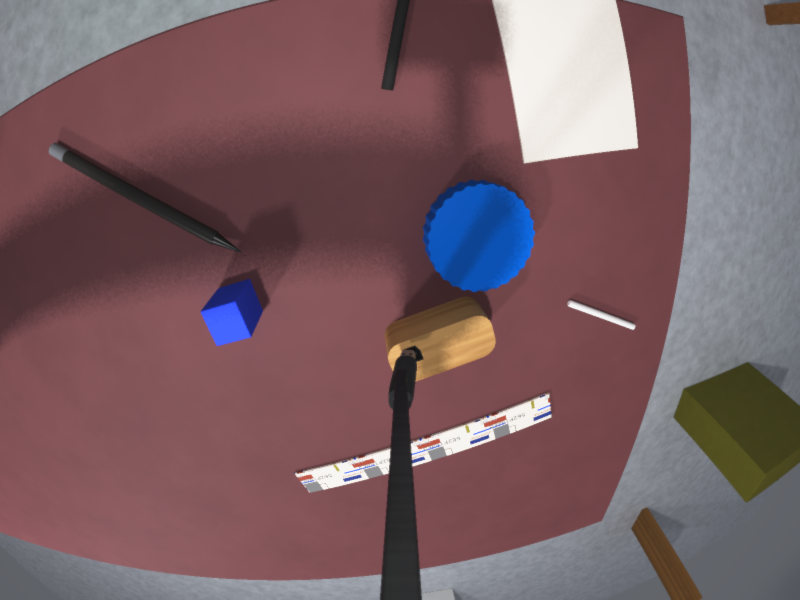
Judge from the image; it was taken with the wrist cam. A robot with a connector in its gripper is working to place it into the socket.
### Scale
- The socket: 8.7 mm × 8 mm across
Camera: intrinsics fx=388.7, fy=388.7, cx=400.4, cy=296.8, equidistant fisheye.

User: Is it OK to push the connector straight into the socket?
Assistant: Not yet. Tilt the connector's tail end 9.2 degrees right and 11.0 degrees away from the camera, pivoting on its tip. Turn it 19.1 degrees counterclockwise, as seen from its tail end. Move the connector 2 mm right and 4 mm away from the camera. Then push it straight in.
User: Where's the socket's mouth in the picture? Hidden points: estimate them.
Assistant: [411, 355]
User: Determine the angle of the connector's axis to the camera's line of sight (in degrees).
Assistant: 24.5 degrees
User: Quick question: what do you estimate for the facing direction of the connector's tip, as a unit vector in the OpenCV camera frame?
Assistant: [0.09, -0.27, 0.96]
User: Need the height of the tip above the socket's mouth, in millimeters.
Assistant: 6 mm
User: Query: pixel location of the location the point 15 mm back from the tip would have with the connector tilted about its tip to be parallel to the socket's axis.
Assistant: [411, 372]
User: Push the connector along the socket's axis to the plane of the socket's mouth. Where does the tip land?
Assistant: [406, 349]
